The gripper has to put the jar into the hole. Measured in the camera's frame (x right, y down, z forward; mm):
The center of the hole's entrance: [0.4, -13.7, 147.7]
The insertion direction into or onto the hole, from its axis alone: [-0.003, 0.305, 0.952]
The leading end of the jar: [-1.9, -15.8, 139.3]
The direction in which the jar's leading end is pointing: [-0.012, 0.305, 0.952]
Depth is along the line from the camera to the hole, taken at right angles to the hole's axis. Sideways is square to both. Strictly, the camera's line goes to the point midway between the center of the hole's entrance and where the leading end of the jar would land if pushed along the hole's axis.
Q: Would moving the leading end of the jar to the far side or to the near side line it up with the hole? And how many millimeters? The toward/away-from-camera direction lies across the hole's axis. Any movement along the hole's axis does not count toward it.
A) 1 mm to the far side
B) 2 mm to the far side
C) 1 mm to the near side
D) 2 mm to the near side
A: A
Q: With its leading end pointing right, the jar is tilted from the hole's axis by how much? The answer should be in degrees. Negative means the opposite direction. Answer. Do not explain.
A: -1
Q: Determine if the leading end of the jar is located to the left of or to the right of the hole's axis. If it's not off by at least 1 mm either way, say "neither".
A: Left
